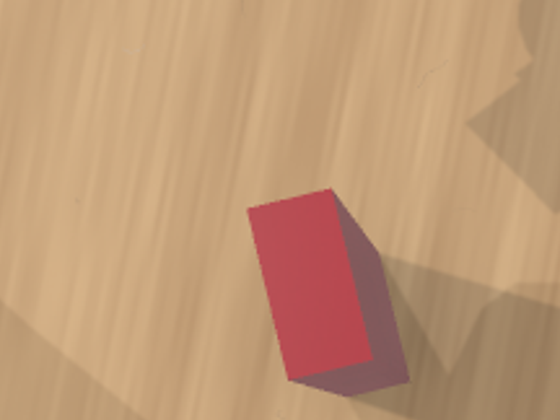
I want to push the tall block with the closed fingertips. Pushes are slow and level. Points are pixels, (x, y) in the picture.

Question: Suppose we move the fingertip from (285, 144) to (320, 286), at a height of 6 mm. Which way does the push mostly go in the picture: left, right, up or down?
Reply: down

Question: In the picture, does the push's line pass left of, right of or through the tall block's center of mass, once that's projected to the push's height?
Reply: Left of it

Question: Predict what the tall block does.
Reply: It slides, and turns counterclockwise by about 15° (seen from above).
